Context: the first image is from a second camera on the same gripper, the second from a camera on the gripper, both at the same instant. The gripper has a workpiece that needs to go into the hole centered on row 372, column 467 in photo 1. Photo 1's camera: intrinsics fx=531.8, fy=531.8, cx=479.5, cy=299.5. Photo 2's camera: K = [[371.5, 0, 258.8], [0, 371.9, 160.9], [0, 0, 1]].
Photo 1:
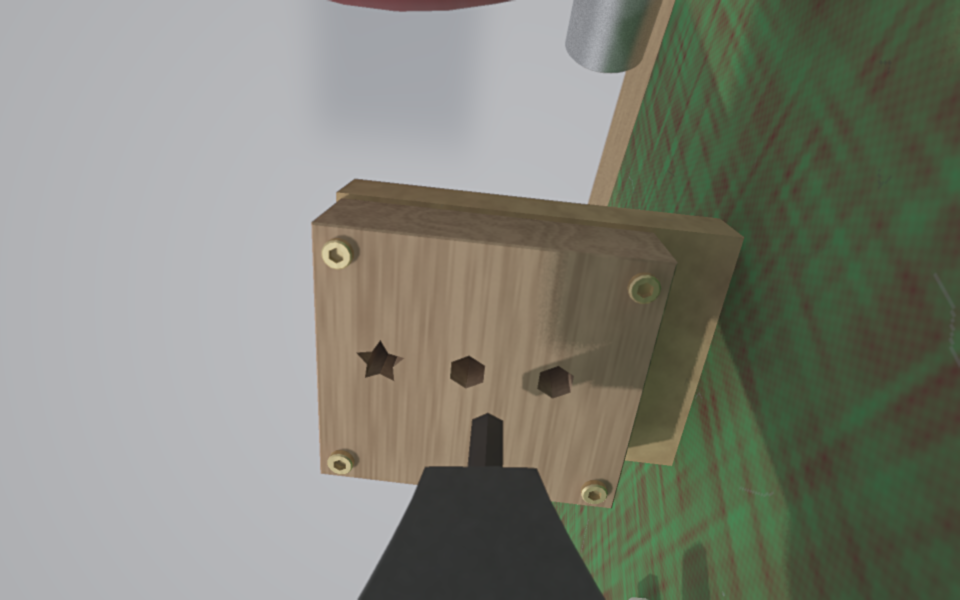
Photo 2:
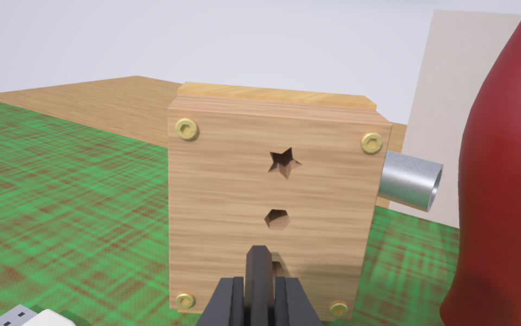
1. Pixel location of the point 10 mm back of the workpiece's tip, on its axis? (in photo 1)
[485, 461]
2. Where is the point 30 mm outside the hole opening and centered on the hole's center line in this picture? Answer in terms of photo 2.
[283, 284]
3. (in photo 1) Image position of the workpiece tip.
[487, 426]
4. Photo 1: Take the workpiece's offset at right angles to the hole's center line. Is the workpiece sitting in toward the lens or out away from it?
out
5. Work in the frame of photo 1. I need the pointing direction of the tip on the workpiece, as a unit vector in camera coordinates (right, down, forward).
[0.05, -0.41, 0.91]
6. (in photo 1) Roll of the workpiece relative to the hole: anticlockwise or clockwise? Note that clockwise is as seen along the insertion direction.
Anticlockwise
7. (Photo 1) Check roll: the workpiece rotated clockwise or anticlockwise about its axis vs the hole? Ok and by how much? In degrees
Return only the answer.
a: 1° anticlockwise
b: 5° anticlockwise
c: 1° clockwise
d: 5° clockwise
b
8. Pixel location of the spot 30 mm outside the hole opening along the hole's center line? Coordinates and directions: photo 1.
[452, 469]
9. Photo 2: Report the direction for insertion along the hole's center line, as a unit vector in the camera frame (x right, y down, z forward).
[0.00, -0.36, 0.93]
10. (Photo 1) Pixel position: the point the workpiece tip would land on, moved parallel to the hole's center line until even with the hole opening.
[489, 395]
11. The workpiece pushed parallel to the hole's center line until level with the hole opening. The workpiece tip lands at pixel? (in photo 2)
[258, 233]
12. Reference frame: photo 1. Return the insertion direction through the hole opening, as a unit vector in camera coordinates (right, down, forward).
[0.06, -0.41, 0.91]
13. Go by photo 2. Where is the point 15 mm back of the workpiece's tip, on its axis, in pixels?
[259, 290]
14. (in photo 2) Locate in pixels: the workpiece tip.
[259, 254]
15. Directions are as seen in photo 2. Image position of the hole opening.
[277, 220]
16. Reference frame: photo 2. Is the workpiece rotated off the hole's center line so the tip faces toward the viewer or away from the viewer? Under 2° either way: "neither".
neither
